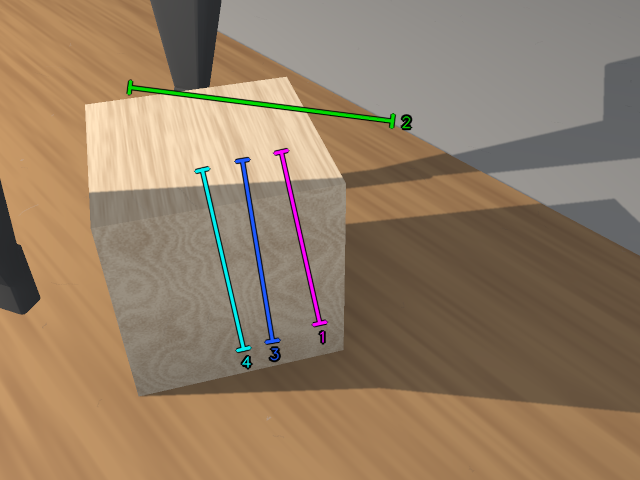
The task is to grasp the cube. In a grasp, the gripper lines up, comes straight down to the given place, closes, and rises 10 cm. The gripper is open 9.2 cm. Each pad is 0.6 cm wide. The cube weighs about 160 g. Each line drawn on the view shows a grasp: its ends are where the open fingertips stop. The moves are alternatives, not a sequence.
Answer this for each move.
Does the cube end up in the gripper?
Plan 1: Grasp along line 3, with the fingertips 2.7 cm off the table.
Yes
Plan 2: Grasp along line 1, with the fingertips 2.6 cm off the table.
Yes
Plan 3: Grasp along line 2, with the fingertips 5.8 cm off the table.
No
